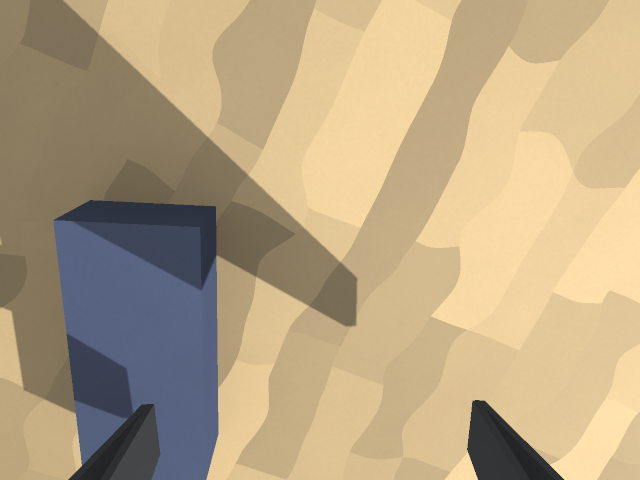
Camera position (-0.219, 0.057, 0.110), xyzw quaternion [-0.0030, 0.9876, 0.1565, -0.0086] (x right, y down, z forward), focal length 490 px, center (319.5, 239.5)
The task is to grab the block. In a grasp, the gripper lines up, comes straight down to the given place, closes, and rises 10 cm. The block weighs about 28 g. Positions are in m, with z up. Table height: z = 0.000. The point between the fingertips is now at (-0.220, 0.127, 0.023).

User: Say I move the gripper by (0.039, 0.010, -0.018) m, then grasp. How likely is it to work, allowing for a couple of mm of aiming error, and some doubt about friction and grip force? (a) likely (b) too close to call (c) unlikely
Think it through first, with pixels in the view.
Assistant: Open fingertips: (25, 415) and (290, 412)
Their height above the table: 0.005 m
Way in: clear.
The fingers overlap it by 0.012 m from their tips.
Width at the pads: 0.029 m
Once gripped, the pads press on it head-on.
Weight: about 28 g
Center of mass: (149, 344), 0.022 m horizontally from the middle of where it's gripped
The pads can hold that.
Answer: a

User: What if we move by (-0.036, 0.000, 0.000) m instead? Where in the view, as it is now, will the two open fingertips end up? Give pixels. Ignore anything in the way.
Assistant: (324, 428) and (633, 424)

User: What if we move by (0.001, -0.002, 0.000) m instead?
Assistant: (153, 422) and (467, 418)
